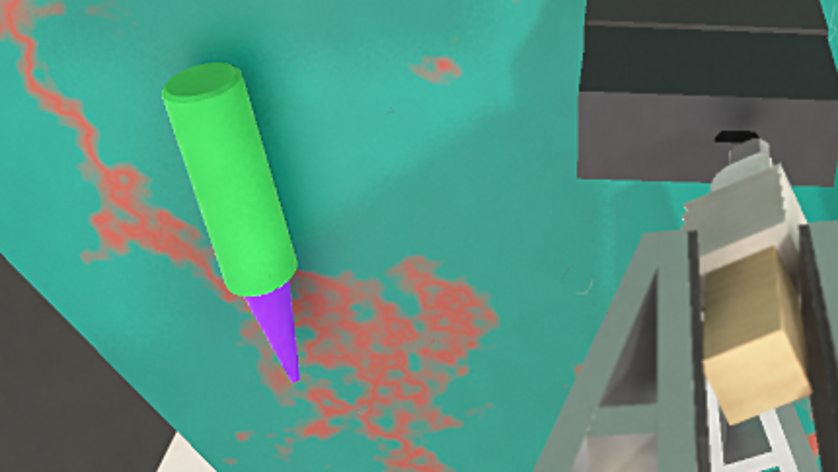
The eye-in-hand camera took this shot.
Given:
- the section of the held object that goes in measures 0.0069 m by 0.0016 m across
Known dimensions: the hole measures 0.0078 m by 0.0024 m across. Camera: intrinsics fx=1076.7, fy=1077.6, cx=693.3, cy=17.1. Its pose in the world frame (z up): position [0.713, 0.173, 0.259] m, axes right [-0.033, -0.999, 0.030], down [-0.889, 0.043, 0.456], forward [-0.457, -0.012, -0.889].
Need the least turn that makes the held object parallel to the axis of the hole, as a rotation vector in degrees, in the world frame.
[3, -17, 0]

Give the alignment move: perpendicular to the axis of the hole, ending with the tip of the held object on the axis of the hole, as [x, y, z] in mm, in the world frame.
[-0.5, 1.2, 0.0]

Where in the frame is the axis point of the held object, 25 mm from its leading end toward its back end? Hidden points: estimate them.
(748, 197)

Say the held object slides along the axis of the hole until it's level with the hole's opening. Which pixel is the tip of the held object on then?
(745, 134)

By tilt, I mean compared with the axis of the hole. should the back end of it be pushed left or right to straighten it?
right

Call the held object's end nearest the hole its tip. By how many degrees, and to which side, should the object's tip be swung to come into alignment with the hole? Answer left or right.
2 degrees, left

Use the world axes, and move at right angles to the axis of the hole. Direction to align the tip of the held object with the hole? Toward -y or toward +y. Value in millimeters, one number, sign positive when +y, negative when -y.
1

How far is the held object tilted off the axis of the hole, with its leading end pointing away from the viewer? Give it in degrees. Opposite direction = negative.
17

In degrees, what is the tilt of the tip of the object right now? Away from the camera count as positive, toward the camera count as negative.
+17°

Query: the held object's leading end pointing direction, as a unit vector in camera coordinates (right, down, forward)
[0.04, -0.18, 0.98]

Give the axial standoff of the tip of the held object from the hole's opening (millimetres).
3

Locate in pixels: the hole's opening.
(738, 136)

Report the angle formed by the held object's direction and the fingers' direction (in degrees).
17

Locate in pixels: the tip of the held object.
(746, 144)

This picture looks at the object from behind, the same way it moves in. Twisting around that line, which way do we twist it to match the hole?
Clockwise.

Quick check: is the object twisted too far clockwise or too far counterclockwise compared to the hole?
counterclockwise

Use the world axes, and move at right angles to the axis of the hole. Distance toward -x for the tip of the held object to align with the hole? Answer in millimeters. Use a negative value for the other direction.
0
